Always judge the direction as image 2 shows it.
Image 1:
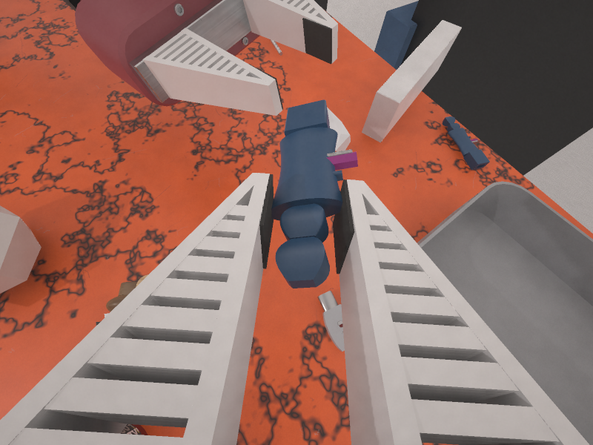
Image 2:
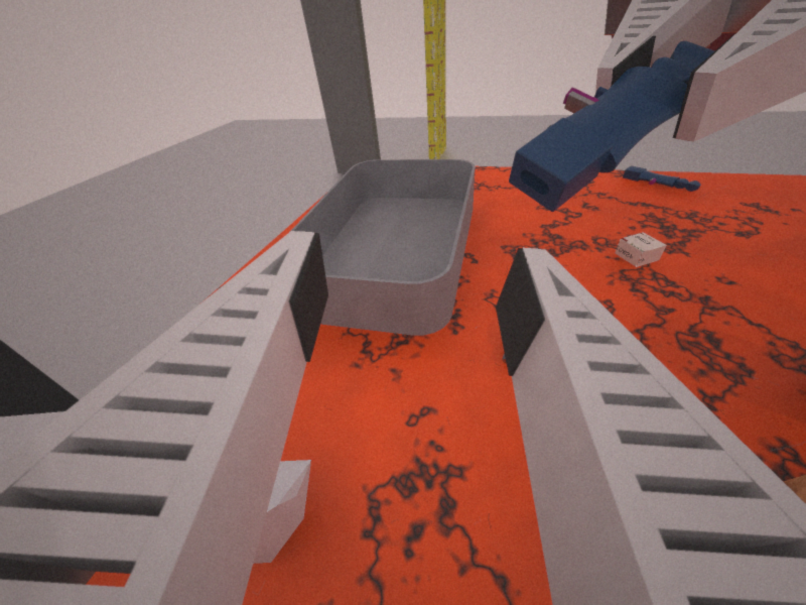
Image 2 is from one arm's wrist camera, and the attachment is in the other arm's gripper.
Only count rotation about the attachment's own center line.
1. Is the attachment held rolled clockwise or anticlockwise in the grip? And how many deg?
17° clockwise
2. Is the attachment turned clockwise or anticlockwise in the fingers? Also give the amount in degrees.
17° clockwise
